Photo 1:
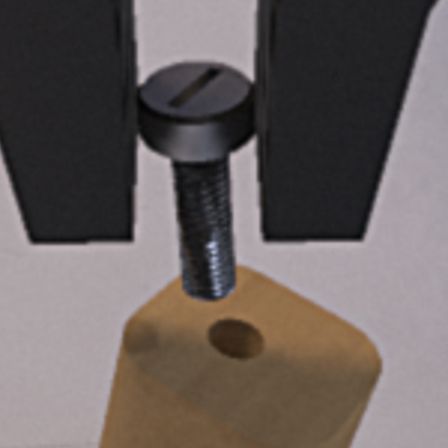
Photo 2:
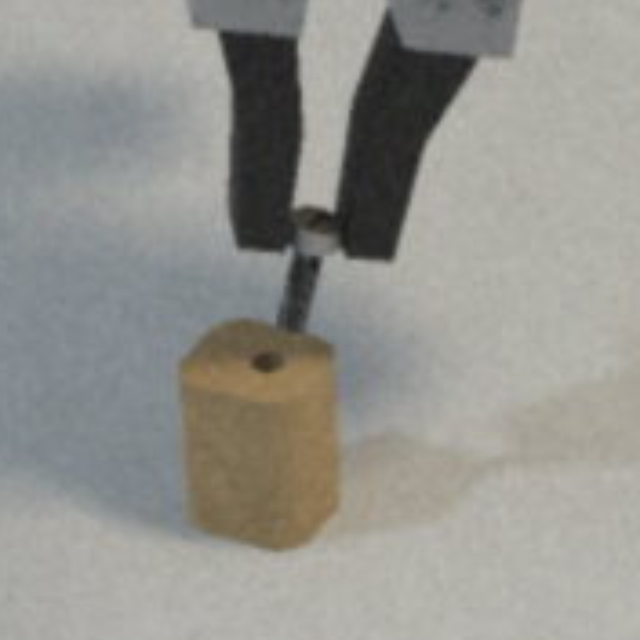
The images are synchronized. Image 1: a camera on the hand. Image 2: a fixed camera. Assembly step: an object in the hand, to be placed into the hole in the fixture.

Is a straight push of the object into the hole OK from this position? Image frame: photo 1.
No. Tilt the object's top 14.5 degrees right and 2.9 degrees farther from the camera, pivoting on its tip. Move the object 4 mm right and 1 mm farther from the camera. Then push it straight in.
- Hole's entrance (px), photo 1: (236, 338)
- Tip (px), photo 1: (209, 285)
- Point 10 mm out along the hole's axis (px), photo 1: (260, 257)
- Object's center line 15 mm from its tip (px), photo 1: (199, 144)
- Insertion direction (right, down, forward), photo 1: [-0.23, 0.74, 0.63]
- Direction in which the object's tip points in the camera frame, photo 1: [0.03, 0.75, 0.66]
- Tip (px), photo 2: (290, 326)
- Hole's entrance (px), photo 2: (268, 362)
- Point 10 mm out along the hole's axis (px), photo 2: (265, 310)
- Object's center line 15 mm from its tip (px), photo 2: (310, 248)
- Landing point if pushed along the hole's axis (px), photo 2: (291, 358)
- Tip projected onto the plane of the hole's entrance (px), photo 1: (196, 335)
